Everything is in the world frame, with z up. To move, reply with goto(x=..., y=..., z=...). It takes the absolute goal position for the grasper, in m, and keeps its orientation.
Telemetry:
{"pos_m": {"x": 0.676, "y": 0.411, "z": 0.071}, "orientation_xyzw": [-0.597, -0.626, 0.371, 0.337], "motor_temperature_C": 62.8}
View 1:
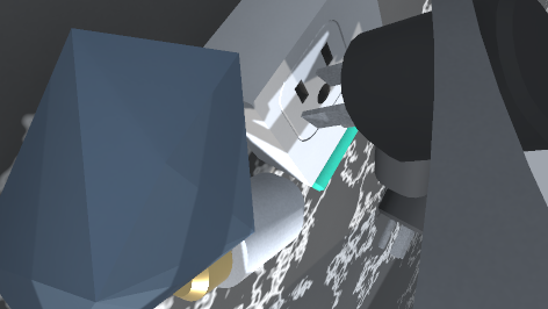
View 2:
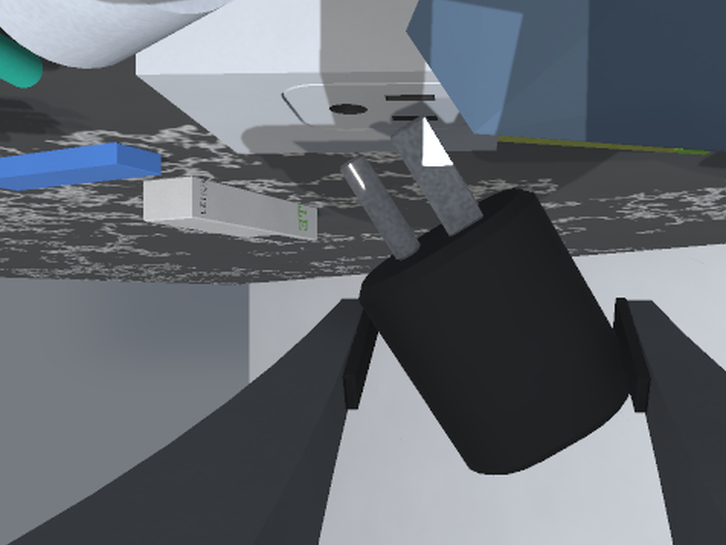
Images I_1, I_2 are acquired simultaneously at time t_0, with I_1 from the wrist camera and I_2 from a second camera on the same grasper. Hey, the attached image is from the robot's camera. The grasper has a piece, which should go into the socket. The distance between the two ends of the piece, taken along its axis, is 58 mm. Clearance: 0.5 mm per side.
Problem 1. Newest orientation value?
[-0.597, -0.626, 0.371, 0.337]
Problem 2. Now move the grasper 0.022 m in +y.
goto(x=0.676, y=0.433, z=0.071)
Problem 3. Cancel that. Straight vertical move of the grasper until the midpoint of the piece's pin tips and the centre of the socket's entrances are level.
goto(x=0.676, y=0.411, z=0.064)
